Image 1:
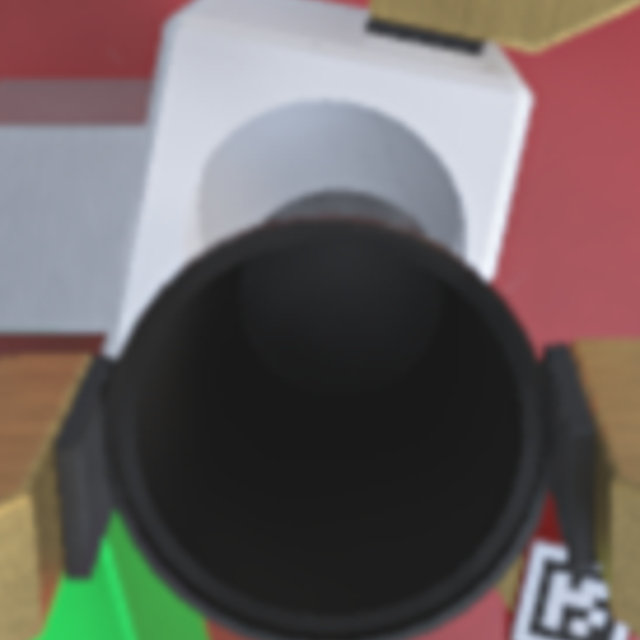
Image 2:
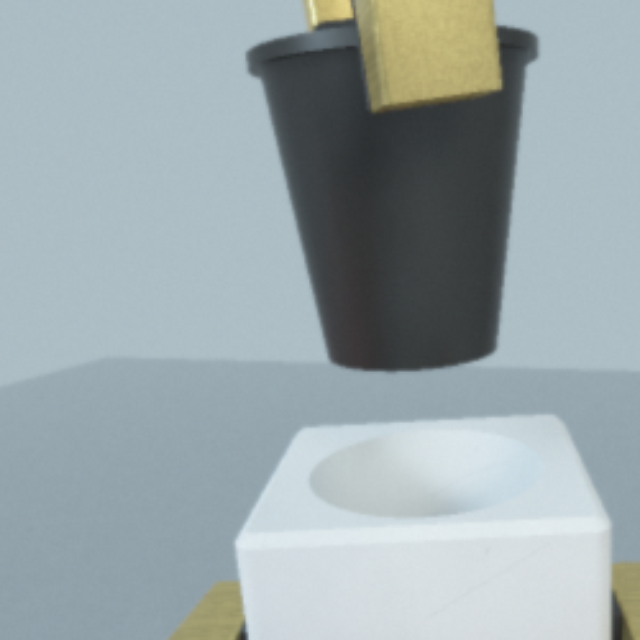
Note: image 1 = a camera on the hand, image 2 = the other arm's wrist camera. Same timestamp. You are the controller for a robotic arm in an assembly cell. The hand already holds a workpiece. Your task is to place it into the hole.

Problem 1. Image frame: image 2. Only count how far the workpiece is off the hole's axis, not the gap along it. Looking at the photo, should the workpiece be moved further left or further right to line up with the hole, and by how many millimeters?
Further right, 0.8 mm
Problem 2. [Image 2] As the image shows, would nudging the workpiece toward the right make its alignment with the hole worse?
No
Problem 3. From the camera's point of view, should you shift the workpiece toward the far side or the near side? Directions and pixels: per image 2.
The far side
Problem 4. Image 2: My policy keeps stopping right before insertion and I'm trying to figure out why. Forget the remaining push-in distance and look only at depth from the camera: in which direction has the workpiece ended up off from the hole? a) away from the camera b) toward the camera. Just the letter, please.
b
